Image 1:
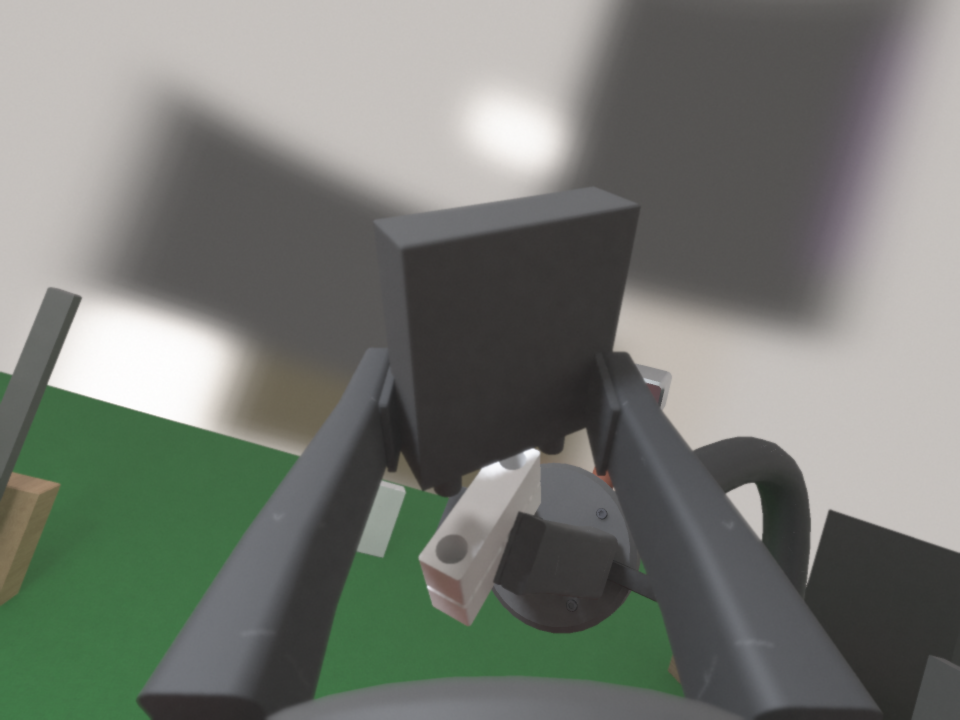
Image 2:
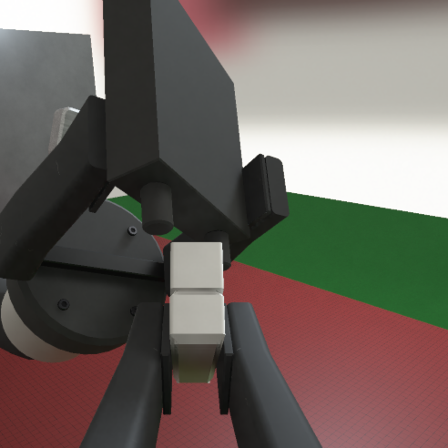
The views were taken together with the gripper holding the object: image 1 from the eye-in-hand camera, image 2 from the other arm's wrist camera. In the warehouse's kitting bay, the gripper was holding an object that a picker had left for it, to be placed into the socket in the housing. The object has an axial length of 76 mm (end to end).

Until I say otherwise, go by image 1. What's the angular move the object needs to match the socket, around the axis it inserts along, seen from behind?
32 degrees counterclockwise
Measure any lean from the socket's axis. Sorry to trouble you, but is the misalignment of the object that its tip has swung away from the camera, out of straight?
No
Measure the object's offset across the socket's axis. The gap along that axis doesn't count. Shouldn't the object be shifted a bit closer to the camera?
Yes
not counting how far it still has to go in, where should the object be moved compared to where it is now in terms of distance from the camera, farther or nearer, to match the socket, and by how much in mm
nearer, 7 mm
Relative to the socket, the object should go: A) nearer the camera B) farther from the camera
A
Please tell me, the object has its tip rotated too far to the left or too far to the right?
Too far to the left.
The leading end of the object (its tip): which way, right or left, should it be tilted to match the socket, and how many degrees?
Right, 6°
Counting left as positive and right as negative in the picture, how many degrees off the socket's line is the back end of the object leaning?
-6°
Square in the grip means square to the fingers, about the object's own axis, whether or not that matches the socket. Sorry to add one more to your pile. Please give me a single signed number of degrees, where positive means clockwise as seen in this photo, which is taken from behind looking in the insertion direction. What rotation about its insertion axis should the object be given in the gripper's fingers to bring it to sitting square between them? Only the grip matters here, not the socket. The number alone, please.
29
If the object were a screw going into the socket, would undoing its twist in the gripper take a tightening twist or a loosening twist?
It would take a tightening twist of 29 degrees.
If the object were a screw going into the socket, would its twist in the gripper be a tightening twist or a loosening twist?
It would be a loosening twist of 29 degrees.
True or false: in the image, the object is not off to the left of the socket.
True
